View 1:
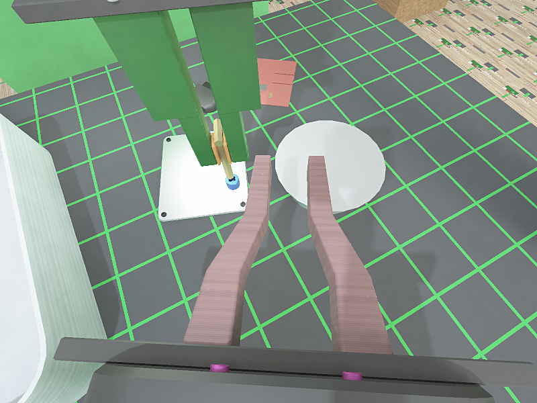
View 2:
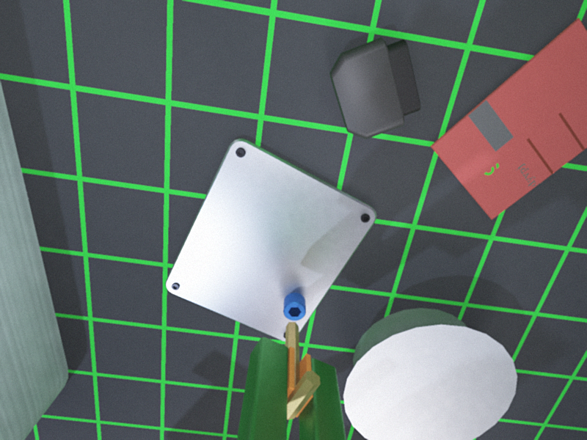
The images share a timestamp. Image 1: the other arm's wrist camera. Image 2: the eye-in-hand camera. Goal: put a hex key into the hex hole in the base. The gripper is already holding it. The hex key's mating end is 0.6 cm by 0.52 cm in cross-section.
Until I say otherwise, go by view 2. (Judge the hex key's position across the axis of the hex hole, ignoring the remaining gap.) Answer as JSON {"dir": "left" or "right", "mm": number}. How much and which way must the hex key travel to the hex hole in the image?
{"dir": "right", "mm": 1.2}

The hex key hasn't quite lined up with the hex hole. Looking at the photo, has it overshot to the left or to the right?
It has overshot to the left.

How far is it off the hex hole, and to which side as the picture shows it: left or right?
1.2 mm to the left

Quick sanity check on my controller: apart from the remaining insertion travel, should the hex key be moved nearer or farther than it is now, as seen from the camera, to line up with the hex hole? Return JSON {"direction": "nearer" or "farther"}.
{"direction": "nearer"}
